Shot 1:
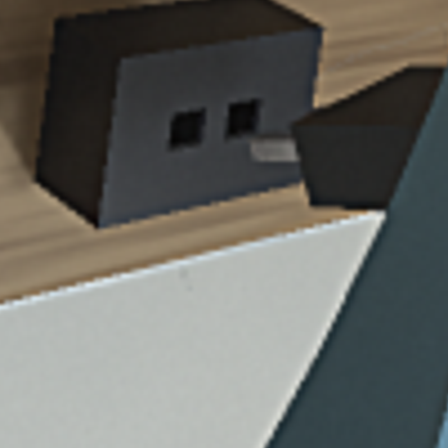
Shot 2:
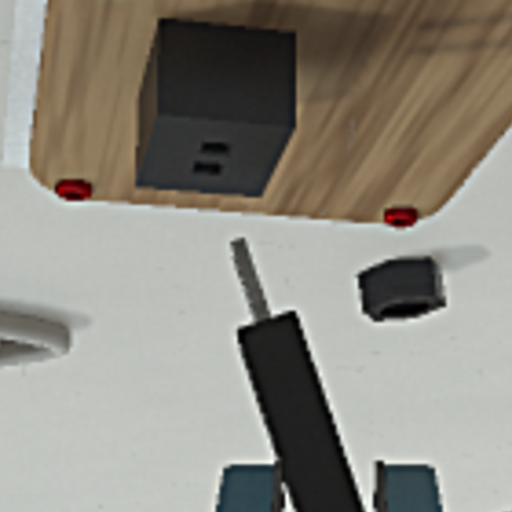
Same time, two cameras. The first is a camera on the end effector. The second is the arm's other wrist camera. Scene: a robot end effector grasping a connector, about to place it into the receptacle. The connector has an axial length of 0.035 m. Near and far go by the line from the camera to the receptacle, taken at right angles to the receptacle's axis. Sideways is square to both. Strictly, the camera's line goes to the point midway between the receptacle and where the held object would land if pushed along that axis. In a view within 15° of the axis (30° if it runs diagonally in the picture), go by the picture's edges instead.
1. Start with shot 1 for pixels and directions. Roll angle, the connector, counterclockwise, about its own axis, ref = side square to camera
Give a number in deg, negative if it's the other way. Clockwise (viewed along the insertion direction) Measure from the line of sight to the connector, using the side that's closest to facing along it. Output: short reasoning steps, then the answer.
Across its leading end, its midline runs from (284, 122) to (289, 142)
Square to the camera, that would run from (287, 121) to (286, 142)
So it's rolled about 24° counterclockwise
Answer: 24
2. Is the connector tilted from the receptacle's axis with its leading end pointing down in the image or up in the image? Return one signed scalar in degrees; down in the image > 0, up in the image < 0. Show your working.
Leading end at (287, 132)
10 mm back along its center line: (367, 134)
If it were straight, that would be at (366, 181)
The difference has a component of 40.2 px up in the image
At about 14.7 px/mm, that's 40.2 / 14.7 = 2.7 mm
Its back end leans asin(2.7 / 10) = 16° that way, so its leading end points down in the image
Answer: 16
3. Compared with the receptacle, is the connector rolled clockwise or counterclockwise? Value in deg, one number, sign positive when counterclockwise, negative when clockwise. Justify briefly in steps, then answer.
Across its leading end, its midline runs from (284, 122) to (289, 142)
Matched to the receptacle, that would run from (286, 122) to (287, 142)
So it's rolled about 13° counterclockwise
Answer: 13
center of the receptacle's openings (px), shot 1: (215, 124)
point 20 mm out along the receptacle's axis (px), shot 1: (368, 221)
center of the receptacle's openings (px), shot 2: (212, 159)
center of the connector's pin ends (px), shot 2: (238, 248)
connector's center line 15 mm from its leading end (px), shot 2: (286, 388)
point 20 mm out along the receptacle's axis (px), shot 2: (209, 351)
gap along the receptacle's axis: 9.2 mm
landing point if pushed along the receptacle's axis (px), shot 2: (239, 161)
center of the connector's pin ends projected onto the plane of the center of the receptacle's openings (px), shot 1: (219, 91)
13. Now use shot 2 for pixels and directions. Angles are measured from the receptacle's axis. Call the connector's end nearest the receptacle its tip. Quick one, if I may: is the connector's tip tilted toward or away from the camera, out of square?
Toward
